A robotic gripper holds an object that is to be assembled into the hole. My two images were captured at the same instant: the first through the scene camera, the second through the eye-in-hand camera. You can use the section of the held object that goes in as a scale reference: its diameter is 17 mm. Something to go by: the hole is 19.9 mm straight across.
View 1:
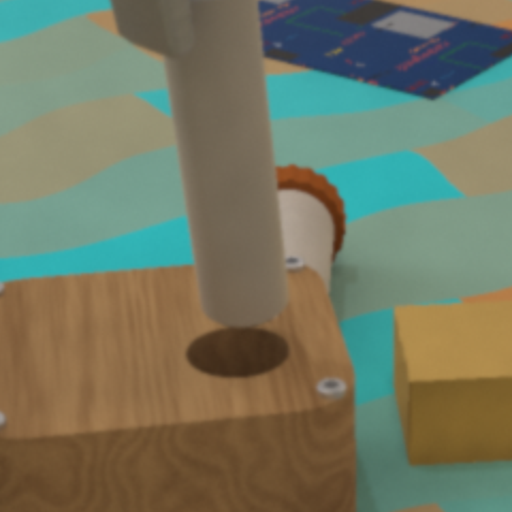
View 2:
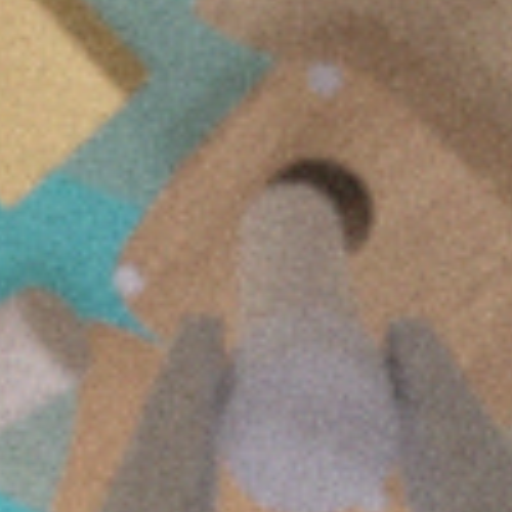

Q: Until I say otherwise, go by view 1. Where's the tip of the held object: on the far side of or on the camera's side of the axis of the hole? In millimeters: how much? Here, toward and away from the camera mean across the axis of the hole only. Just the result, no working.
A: Far side, 2.7 mm

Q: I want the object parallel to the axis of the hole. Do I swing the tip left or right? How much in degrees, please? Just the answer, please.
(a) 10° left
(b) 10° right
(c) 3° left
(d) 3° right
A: c

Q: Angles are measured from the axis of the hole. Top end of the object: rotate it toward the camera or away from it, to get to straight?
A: Away

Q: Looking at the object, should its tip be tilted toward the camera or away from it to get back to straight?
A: toward

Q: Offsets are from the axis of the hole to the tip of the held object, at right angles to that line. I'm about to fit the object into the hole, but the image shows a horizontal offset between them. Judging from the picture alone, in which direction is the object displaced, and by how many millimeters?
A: Right, 1.9 mm.

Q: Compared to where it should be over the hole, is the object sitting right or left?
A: right
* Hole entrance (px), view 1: (237, 351)
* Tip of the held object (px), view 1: (245, 302)
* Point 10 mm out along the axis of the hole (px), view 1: (235, 305)
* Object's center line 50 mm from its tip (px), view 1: (215, 71)
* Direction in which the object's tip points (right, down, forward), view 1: [0.04, 0.72, 0.69]
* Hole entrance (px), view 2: (316, 212)
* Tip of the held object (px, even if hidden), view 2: (290, 231)
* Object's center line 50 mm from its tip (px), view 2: (300, 334)
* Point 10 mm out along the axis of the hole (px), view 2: (309, 232)
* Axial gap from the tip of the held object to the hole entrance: 9.0 mm
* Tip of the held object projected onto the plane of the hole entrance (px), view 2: (297, 214)
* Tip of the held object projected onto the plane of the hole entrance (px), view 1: (247, 344)

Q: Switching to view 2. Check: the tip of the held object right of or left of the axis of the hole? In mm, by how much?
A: Left, 3.0 mm

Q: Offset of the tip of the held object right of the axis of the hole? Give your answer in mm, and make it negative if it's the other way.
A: -3.0

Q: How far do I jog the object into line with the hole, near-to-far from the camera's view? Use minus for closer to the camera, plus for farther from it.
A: -1.5 mm

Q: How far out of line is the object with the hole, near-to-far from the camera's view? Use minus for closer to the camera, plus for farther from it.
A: +1.5 mm
